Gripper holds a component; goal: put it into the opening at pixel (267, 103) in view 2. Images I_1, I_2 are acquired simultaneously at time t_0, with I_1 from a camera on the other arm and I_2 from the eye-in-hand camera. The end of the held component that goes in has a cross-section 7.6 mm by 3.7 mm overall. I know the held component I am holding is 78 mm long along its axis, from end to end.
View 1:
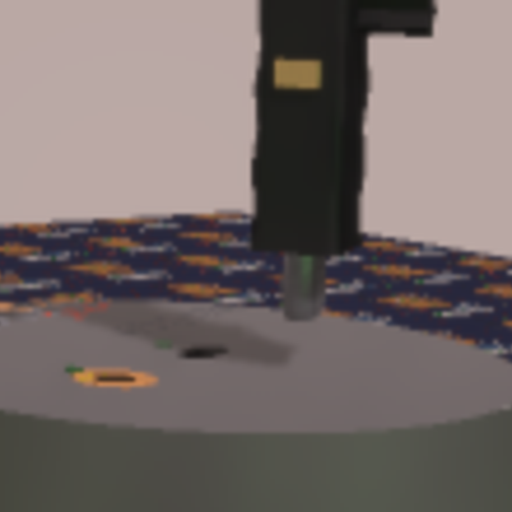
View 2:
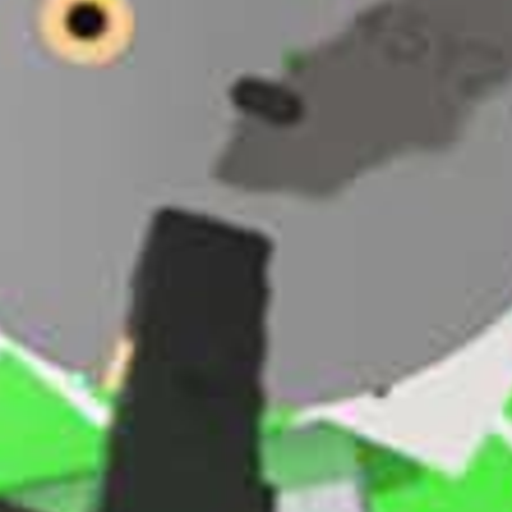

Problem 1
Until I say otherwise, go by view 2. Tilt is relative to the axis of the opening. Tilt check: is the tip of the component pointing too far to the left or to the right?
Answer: right
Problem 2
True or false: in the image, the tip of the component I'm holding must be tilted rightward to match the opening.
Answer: False
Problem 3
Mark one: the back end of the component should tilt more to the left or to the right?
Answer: right
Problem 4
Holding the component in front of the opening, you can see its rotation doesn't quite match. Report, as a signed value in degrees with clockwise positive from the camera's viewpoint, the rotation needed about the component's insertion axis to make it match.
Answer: +9 degrees
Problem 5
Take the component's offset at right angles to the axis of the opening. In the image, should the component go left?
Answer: No
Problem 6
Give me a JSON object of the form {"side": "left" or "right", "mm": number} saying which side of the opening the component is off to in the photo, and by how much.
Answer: {"side": "left", "mm": 6}
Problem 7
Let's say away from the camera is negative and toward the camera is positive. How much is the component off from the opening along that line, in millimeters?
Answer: -11 mm
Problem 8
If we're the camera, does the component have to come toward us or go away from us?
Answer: toward us
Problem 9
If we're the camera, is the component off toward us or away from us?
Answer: away from us
